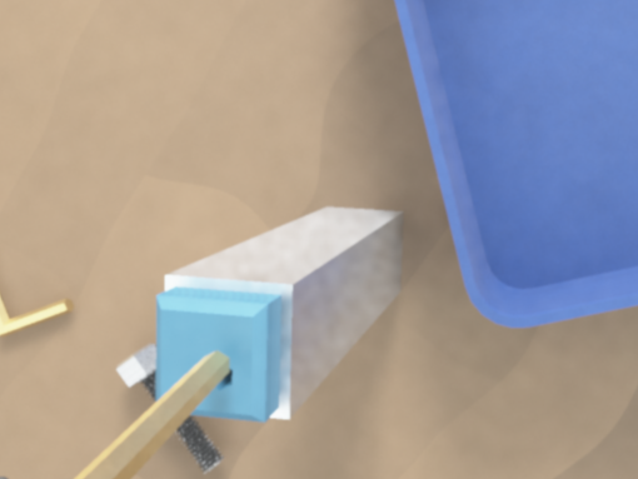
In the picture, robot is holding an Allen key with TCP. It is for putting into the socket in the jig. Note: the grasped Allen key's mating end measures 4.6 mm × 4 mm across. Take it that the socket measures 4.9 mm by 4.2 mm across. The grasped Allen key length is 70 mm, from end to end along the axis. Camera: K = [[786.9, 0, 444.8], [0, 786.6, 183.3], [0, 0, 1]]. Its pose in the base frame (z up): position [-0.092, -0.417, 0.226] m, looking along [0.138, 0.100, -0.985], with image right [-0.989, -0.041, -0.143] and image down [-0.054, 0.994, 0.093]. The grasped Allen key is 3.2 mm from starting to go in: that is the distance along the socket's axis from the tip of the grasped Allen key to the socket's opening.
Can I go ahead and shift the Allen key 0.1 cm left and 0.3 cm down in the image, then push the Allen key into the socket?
No. Swing the Allen key's tail end 6° left, pivoting on its tip. Then make that move, and push it straight in.
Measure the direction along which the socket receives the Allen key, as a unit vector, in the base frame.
[0.00, 0.00, -1.00]
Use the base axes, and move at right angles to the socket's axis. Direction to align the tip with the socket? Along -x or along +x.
+x
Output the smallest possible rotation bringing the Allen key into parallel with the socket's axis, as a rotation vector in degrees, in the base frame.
[0, 6, 0]
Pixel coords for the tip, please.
(217, 363)
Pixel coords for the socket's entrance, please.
(220, 376)
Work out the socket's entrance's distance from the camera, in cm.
13.8 cm
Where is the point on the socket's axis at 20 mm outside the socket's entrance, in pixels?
(159, 424)
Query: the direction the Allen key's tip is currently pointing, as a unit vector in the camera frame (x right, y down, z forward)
[0.03, -0.10, 0.99]
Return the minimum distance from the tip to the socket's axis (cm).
0.3 cm
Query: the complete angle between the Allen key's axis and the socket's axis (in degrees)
6°
